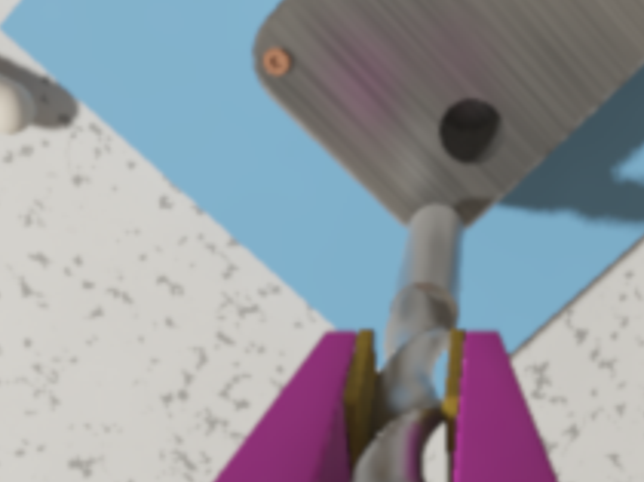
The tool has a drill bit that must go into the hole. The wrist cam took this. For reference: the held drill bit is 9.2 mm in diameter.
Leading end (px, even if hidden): (436, 230)
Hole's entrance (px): (471, 132)
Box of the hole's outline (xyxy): [439, 98, 504, 164]
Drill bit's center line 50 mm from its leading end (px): (422, 331)
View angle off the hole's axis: 13.0°
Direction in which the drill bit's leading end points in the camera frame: [-0.03, -0.42, 0.91]
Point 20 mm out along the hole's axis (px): (476, 162)
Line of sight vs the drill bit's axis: 14.8°

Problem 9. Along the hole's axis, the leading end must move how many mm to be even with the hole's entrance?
Unclear from nearly end-on: about 0 to 17 mm. A side view would help.
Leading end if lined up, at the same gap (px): (473, 141)
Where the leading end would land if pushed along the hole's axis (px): (436, 219)

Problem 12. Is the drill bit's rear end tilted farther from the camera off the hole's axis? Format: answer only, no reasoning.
No

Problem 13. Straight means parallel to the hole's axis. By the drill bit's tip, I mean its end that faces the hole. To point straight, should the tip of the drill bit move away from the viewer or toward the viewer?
toward

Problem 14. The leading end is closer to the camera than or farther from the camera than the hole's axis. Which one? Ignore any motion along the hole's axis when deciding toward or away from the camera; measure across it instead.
Farther

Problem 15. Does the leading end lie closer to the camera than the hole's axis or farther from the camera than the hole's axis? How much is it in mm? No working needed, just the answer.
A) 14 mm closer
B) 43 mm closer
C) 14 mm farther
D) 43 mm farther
C

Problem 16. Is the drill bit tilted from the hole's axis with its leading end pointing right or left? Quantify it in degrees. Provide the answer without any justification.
Right, 2.2°
